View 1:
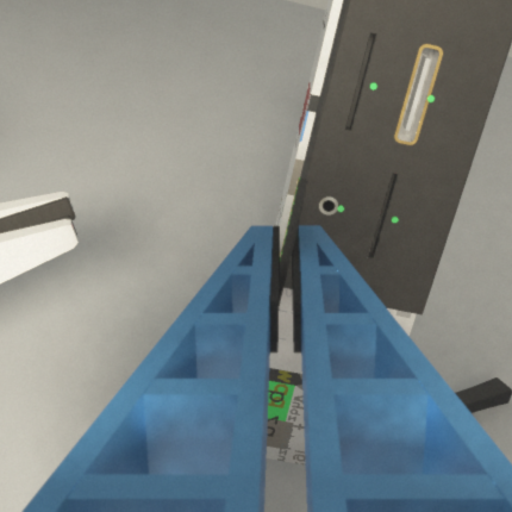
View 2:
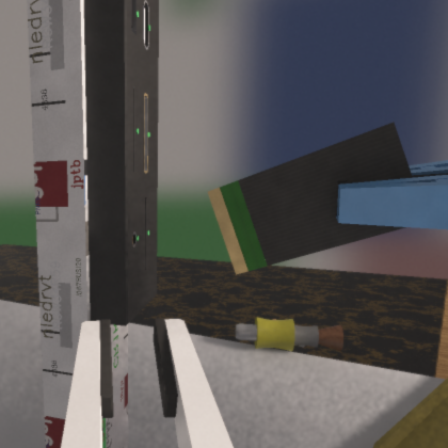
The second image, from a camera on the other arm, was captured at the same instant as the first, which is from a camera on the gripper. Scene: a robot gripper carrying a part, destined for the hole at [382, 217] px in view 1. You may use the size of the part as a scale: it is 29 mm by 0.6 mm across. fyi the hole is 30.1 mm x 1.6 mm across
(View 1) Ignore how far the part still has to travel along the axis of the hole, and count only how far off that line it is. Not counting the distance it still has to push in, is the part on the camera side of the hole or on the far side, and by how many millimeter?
On the camera side, 16.2 mm.

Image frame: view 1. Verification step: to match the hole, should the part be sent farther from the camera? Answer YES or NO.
YES

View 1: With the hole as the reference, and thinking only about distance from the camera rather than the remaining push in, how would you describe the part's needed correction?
Further from the camera

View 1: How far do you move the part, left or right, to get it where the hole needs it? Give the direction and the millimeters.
28.2 mm right

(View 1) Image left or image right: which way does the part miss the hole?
Image left

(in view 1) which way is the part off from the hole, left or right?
left

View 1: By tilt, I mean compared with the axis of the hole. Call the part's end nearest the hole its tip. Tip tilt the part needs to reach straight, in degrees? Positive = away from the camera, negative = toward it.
-20°

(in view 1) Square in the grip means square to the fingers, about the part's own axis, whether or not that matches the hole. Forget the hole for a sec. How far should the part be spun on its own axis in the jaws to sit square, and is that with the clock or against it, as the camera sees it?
13 degrees against the clock

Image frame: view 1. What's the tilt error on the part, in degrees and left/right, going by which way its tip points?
4° left
